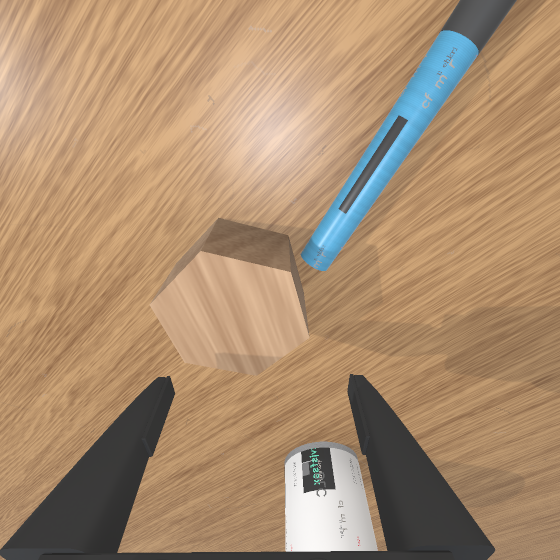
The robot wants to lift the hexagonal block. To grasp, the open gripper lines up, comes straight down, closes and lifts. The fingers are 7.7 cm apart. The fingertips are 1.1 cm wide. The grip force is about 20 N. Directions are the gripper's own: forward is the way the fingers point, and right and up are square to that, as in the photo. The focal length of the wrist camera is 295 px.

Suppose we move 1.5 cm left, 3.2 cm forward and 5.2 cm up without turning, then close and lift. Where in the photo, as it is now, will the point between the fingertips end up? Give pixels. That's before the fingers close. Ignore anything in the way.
(223, 245)

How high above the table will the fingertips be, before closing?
2.4 cm

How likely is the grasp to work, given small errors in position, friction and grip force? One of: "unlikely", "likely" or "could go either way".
could go either way

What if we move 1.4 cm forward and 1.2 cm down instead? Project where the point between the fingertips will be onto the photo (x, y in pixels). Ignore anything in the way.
(263, 376)

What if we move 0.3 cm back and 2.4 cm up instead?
(257, 349)

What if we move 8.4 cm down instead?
(267, 480)

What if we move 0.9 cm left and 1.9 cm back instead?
(234, 424)

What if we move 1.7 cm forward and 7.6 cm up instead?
(252, 200)

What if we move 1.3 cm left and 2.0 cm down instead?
(235, 412)
